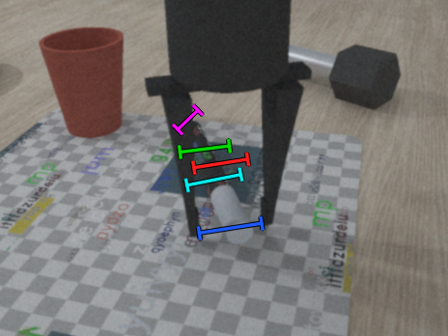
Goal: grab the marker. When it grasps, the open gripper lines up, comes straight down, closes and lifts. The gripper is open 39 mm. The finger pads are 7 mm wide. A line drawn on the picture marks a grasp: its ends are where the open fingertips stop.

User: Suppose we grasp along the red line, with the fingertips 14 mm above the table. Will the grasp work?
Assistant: No
